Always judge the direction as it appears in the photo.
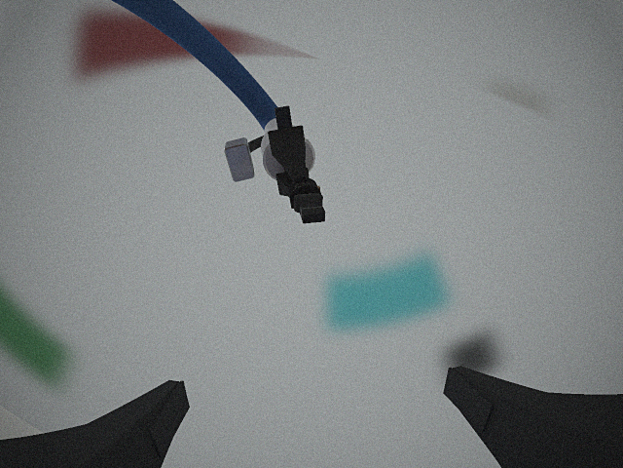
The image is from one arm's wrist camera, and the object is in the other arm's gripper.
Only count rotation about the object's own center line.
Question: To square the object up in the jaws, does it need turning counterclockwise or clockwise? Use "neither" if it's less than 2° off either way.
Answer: counterclockwise
